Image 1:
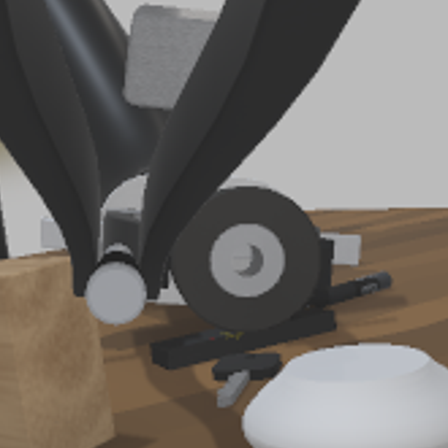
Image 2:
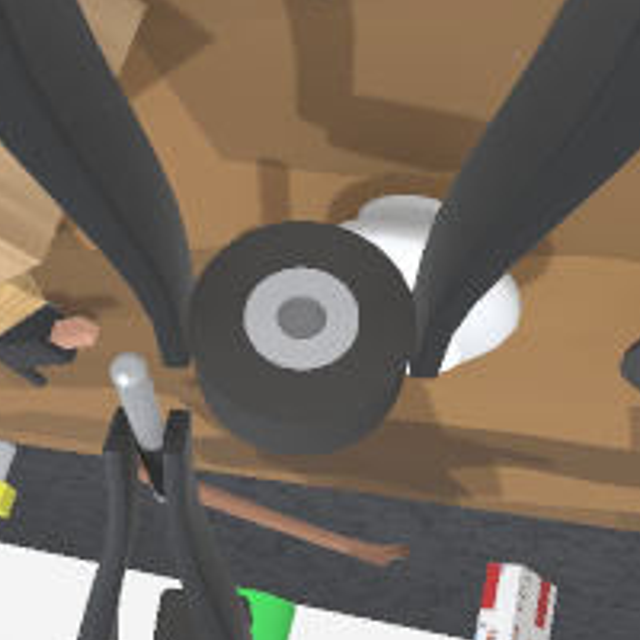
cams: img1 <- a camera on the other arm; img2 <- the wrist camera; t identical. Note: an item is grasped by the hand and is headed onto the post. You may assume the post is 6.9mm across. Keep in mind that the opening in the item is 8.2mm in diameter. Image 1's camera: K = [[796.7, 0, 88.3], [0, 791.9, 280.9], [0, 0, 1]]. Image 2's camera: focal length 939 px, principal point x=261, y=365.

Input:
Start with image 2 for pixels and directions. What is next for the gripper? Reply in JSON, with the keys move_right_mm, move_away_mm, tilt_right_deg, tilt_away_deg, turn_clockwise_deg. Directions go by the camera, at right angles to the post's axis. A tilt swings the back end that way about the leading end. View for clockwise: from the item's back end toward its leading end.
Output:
{"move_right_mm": -31.6, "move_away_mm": 7.7, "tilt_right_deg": 0, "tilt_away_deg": 0, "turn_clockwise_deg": 0}
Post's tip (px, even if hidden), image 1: x=118, y=257
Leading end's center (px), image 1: x=247, y=260
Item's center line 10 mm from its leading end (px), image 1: x=241, y=257
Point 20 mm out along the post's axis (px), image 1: x=118, y=252
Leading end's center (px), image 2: x=299, y=358
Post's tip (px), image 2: x=127, y=366
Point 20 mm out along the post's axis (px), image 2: x=109, y=317
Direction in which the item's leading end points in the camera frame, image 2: [0.02, 0.42, 0.91]
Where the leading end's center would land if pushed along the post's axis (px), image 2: x=299, y=376
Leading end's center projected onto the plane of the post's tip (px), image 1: x=252, y=263
